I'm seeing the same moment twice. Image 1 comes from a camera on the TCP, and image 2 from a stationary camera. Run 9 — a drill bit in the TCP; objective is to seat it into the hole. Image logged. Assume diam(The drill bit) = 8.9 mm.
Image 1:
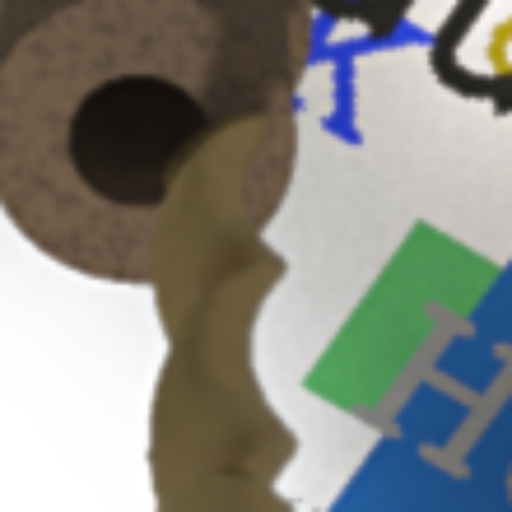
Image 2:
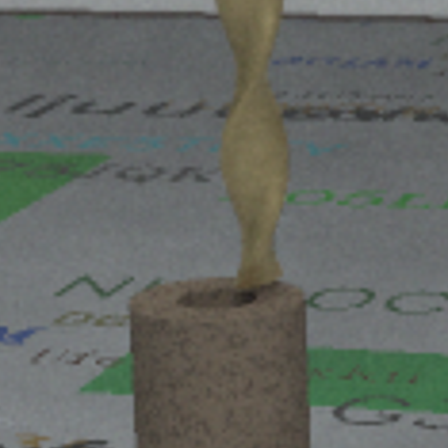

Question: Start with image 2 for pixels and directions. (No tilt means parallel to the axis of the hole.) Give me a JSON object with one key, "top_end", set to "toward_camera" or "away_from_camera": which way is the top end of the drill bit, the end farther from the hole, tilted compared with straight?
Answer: {"top_end": "toward_camera"}
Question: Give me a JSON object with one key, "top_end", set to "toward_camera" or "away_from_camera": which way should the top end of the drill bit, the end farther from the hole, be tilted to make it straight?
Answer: {"top_end": "away_from_camera"}
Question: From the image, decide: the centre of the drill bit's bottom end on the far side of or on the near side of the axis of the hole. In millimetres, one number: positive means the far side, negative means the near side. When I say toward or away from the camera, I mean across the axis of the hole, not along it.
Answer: +1.2
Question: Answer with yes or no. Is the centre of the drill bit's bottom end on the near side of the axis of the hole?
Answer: No
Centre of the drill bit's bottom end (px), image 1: x=217, y=152
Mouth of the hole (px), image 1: x=139, y=141
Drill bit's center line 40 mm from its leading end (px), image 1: x=222, y=445
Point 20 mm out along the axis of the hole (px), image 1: x=134, y=260
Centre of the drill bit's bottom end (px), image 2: x=258, y=279
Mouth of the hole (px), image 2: x=217, y=299
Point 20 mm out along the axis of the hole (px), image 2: x=210, y=145
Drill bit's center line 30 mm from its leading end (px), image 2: x=250, y=49
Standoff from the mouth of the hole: 2.0 mm
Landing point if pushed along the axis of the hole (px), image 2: x=259, y=295
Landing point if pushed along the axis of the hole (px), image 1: x=217, y=141
